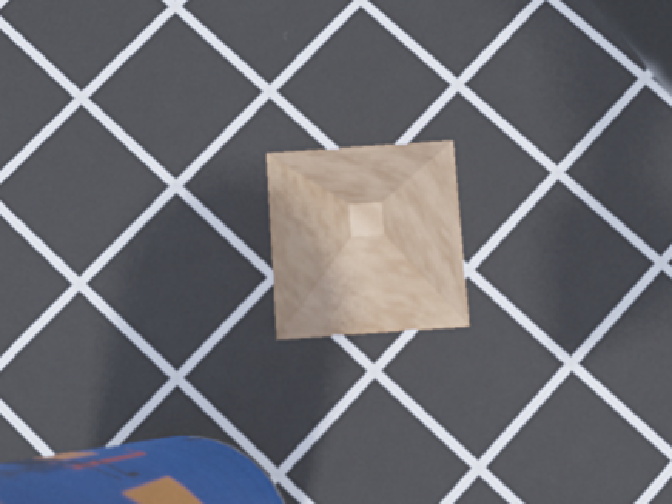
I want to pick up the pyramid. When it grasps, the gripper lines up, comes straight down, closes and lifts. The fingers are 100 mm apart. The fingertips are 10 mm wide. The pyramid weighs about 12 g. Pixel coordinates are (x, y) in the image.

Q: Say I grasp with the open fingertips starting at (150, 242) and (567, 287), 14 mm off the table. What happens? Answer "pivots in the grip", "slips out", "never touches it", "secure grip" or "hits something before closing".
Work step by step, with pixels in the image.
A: Way in: clear.
The fingers overlap it by 7 mm from their tips.
They meet a corner or a slope.
That's too steep for friction to hold.
Answer: slips out
